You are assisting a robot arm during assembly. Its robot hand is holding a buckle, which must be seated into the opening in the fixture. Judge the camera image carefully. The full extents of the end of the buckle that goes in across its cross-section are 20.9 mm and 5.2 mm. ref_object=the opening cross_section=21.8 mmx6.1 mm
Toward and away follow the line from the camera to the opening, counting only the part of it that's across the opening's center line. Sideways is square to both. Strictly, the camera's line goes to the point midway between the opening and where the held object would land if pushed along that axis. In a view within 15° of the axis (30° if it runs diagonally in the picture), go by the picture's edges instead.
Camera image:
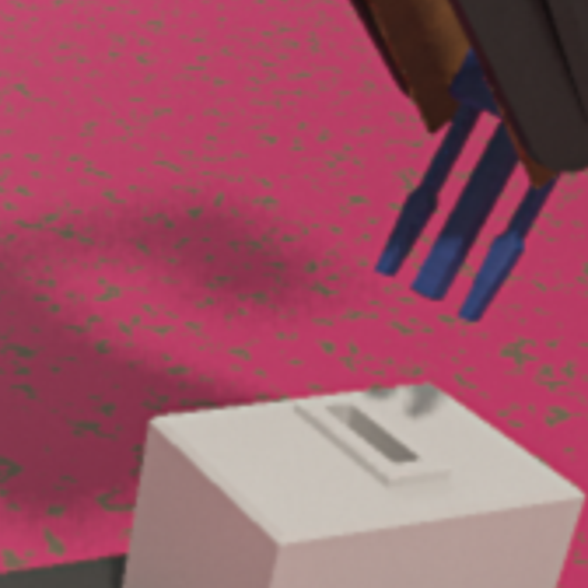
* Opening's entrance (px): (371, 432)
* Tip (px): (425, 296)
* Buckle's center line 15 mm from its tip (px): (470, 212)
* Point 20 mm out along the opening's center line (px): (397, 326)
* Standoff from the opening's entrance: 25.0 mm
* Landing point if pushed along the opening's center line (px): (392, 429)
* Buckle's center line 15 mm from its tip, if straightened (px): (446, 210)

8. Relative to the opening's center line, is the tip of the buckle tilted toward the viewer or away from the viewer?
Toward

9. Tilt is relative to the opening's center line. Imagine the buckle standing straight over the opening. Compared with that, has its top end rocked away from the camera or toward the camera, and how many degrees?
Away from the camera, 13 degrees.

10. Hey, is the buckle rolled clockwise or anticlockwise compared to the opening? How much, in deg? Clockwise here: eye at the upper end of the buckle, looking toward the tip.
23° anticlockwise

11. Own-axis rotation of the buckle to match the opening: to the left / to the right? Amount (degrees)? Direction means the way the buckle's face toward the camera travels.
23° left

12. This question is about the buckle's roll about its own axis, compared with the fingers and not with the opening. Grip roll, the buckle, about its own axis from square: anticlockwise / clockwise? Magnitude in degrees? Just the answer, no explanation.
23° anticlockwise

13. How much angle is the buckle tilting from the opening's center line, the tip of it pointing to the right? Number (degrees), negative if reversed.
-14

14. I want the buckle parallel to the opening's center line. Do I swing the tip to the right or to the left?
Right

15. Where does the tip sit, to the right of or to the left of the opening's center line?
Right

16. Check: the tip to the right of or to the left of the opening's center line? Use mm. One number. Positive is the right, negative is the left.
3.2

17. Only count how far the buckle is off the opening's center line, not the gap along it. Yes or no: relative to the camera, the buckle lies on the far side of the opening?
Yes

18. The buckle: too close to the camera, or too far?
Too far
